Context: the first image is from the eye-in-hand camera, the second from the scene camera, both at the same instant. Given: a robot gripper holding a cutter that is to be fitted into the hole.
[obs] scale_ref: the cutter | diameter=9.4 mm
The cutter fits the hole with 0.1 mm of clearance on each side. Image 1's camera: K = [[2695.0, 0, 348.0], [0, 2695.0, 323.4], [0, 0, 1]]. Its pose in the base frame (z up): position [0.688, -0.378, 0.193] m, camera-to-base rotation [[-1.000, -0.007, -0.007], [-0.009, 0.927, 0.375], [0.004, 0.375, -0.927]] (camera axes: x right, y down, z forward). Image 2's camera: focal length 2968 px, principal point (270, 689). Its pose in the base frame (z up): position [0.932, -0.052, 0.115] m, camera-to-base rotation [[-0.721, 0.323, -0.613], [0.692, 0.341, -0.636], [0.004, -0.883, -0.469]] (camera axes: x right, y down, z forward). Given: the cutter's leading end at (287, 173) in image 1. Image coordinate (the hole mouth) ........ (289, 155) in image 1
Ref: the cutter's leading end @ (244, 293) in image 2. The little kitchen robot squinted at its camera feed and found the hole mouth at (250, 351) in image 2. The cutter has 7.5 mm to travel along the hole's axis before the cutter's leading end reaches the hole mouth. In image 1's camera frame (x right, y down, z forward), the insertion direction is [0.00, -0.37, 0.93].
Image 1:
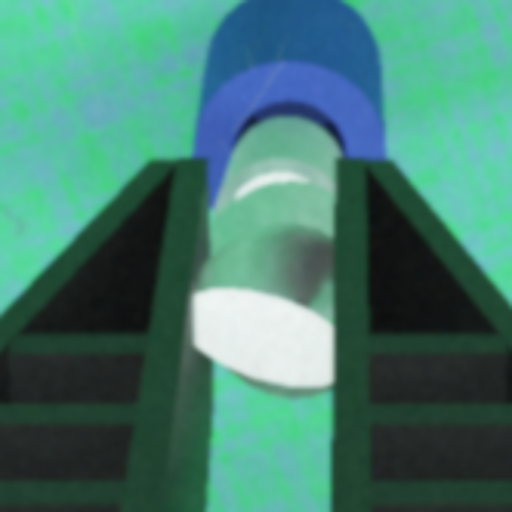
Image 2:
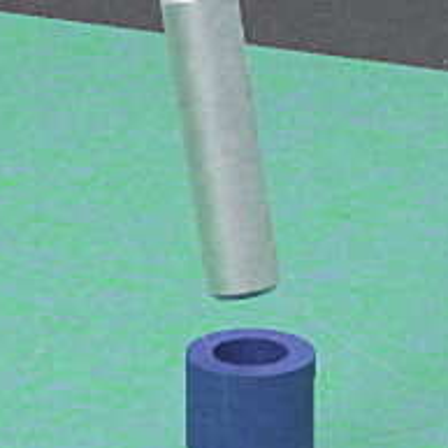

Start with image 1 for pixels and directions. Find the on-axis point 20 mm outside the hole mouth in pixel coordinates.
(285, 237)
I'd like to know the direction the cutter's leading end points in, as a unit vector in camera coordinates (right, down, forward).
[-0.01, -0.16, 0.99]
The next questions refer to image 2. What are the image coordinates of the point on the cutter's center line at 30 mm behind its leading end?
(207, 51)
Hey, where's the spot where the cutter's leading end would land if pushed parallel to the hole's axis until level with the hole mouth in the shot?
(244, 349)
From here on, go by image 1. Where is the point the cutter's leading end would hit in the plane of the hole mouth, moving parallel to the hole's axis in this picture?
(288, 144)
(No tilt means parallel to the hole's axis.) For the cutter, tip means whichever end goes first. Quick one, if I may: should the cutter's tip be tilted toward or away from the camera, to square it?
Toward
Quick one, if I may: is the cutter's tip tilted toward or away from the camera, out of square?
Away
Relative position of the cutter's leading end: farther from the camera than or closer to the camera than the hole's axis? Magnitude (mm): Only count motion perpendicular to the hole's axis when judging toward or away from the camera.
Closer, 1.0 mm
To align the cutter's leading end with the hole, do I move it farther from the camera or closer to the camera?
Farther
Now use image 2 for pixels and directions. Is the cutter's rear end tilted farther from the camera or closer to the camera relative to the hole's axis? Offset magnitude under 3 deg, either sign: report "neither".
Farther
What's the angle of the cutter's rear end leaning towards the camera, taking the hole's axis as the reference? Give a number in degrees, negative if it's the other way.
-10
